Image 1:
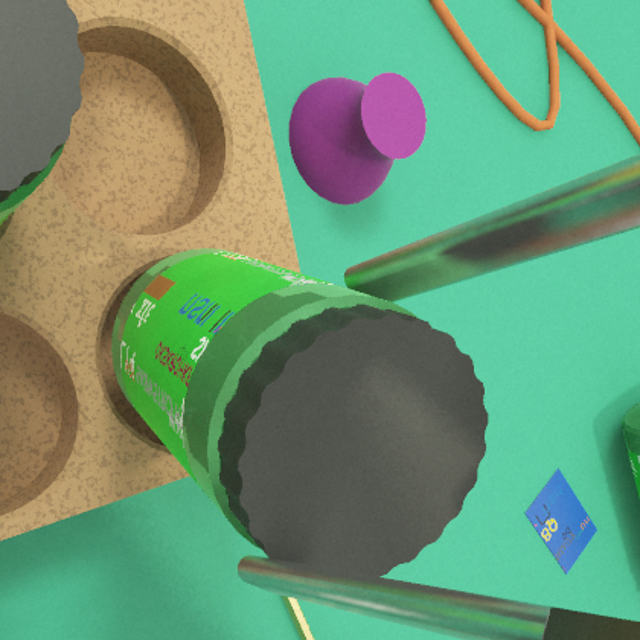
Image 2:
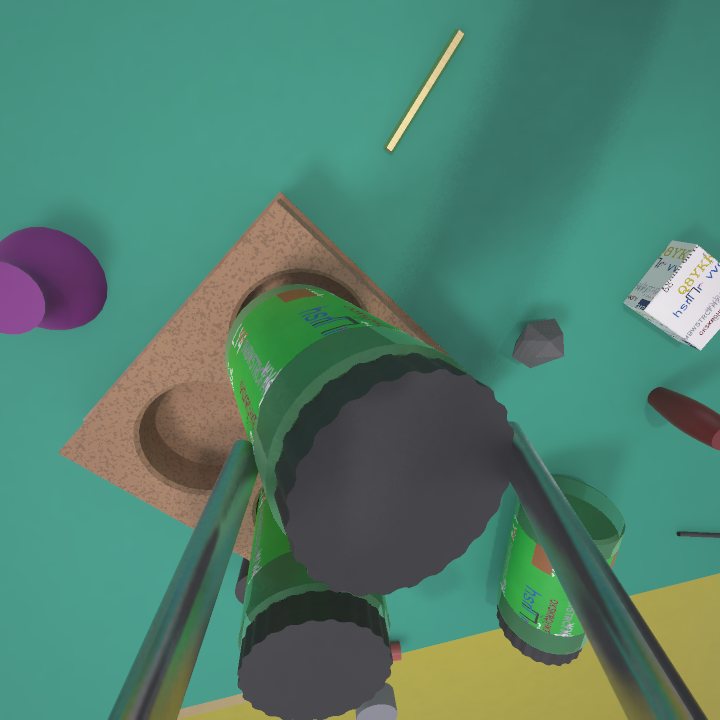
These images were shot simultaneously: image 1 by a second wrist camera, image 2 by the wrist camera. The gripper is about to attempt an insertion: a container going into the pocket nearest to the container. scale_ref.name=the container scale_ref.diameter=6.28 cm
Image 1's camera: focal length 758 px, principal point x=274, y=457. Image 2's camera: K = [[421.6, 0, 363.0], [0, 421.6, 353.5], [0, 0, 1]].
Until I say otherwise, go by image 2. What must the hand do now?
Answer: Swing the container's tail end 15° to the left and 5° further from the camera, pivoting on its leading end. Move the container 3 mm to the right and 2 mm nearer to the camera. Then guide it straight in.
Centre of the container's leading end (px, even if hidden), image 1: x=204, y=344
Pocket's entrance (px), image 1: x=193, y=356
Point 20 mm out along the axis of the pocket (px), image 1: x=218, y=354
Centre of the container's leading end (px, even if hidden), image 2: x=295, y=351
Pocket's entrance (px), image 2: x=302, y=340
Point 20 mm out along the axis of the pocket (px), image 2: x=302, y=355
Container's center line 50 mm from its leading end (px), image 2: x=330, y=392
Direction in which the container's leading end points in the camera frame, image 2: [-0.39, -0.30, 0.87]
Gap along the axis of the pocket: 9 mm
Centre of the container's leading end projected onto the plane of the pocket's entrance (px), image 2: x=296, y=344
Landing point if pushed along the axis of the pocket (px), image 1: x=193, y=345
